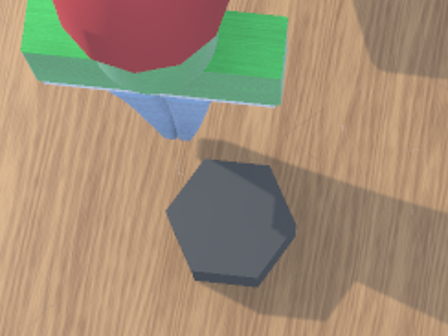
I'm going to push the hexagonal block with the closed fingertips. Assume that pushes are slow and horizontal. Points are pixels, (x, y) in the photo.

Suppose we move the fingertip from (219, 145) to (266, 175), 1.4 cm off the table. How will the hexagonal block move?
It slides, and turns clockwise by about 15° (seen from above).
